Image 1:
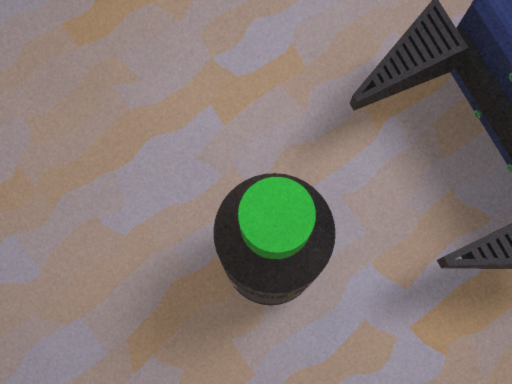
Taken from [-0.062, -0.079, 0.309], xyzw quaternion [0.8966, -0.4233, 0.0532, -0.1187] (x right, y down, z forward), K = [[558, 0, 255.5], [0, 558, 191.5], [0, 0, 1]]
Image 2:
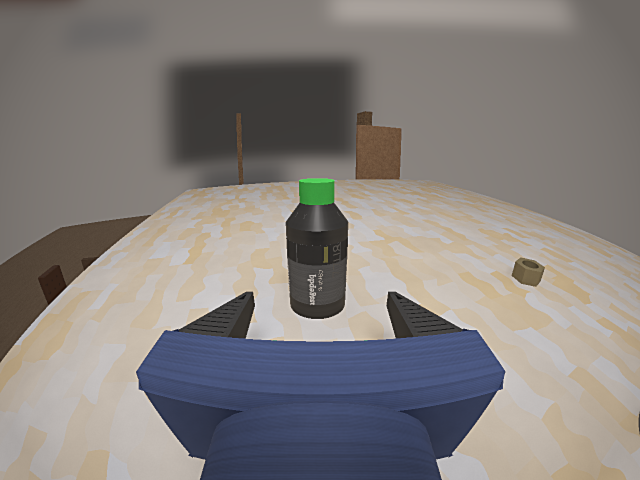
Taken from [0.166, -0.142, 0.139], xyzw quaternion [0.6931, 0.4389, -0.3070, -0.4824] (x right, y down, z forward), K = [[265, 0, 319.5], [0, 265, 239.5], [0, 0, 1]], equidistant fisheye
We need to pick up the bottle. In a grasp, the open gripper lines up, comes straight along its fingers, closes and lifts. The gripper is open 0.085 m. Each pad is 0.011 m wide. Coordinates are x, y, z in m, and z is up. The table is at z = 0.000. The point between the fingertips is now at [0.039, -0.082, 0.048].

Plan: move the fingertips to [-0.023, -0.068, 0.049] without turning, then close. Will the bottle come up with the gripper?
Yes.
